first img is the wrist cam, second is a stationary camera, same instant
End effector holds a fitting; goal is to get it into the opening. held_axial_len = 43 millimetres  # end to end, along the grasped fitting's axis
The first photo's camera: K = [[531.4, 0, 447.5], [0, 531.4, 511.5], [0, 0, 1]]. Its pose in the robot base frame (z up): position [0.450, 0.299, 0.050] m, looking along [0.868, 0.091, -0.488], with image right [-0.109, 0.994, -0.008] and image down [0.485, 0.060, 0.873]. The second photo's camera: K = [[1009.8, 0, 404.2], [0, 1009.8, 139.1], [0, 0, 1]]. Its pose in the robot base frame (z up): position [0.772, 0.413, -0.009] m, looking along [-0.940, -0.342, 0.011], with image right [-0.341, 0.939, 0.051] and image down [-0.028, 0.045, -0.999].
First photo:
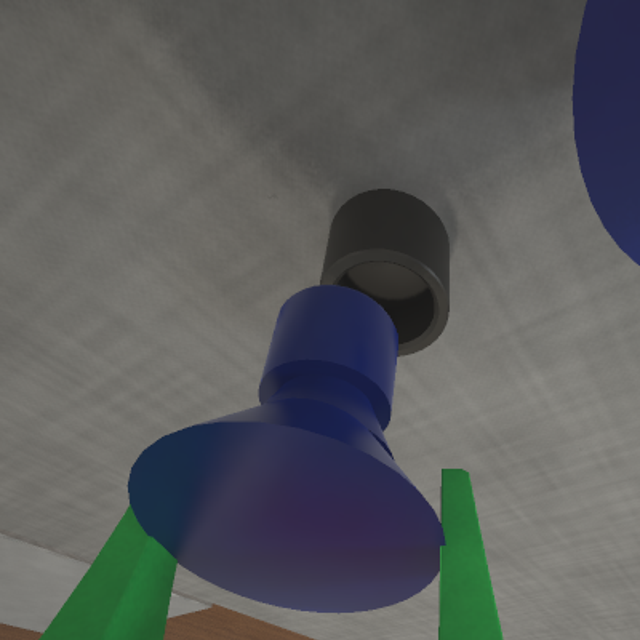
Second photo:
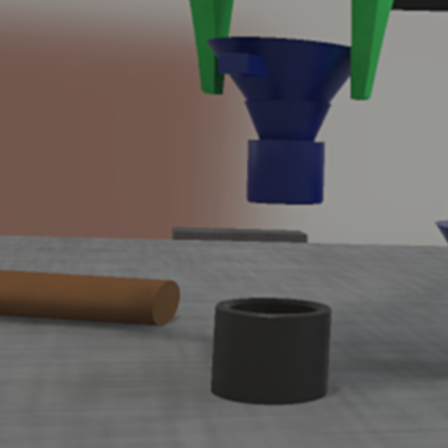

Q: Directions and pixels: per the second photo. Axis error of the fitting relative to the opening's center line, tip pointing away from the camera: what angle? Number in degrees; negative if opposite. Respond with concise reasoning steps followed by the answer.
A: If it were straight, the fitting would be seen about 87° from end-on
It's seen about 87° from end-on
Its rear end leans 87 - 87 = 0°
Answer: 0

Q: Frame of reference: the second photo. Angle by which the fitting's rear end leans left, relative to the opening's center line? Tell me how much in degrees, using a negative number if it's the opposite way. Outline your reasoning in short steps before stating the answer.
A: Tip at [285, 202]
30 mm back along its center line: [288, 94]
If it were straight, that would be at [290, 94]
The difference has a component of 2.3 px left
At about 3.62 px/mm, that's 2.3 / 3.62 = 0.6 mm
Its rear end leans asin(0.6 / 30) = 1° that way, so its tip points right
Answer: 1

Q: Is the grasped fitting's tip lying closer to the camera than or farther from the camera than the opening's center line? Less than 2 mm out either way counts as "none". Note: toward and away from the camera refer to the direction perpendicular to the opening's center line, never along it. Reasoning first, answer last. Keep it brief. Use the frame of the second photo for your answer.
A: The second photo: tip at [285, 202], opening at [274, 305]
The first photo: tip at [339, 333], opening at [384, 309]
Let g be the gap along the axis, d the offset away from the second photo's camera, and s the offset to the right in the second photo
s ≈ 1.5 mm
In the second photo it looks 28.3 mm out along the axis: 0.99 g + 0.16 d = 28.3
In the first photo it looks 5.1 mm out along the axis: 0.65 g - 0.65 d - 0.39 s = 5.1
Solving: g = 25.8 mm, d = 17.1 mm
Answer: Farther
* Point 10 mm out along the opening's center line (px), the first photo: [381, 340]
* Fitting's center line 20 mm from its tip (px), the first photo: [323, 420]
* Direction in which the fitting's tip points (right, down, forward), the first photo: [0.03, -0.87, 0.49]
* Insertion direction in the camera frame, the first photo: [0.01, -0.87, 0.49]
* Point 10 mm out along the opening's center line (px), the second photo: [276, 267]
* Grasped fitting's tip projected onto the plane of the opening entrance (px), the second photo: [280, 296]
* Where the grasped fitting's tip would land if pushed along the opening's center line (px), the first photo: [353, 243]

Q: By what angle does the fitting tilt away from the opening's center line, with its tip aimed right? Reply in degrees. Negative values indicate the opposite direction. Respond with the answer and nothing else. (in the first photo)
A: 1
